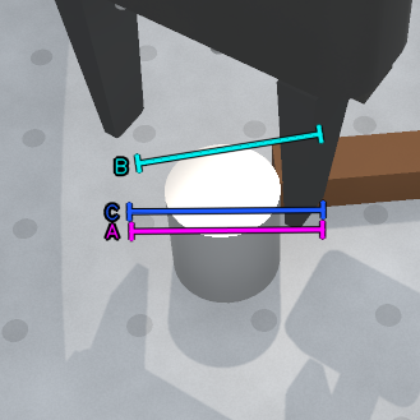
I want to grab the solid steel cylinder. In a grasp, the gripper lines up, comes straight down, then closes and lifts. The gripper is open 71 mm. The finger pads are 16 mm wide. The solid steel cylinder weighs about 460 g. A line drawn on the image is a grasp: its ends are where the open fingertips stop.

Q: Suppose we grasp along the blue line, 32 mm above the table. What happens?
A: It's held firmly, and lifts cleanly.
